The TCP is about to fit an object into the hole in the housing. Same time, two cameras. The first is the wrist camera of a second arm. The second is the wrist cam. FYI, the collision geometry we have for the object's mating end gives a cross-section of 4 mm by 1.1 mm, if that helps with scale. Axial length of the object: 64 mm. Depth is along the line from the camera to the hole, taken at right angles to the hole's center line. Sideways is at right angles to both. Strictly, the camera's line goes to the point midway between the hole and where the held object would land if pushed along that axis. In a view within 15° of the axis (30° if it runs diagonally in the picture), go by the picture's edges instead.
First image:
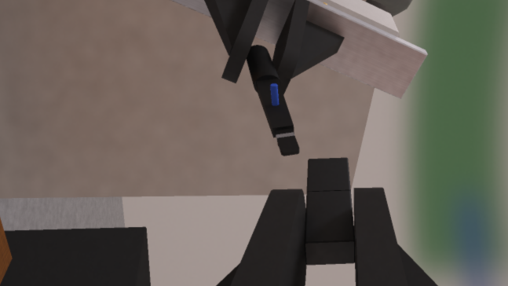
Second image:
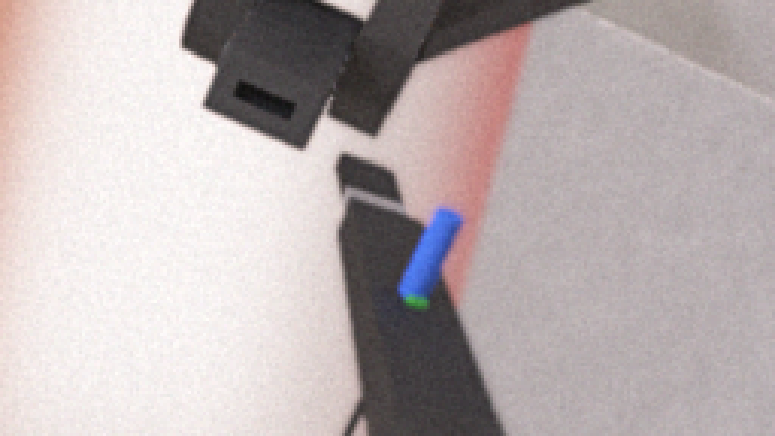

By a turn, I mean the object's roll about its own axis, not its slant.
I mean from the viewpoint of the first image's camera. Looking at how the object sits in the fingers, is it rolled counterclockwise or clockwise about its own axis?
counterclockwise
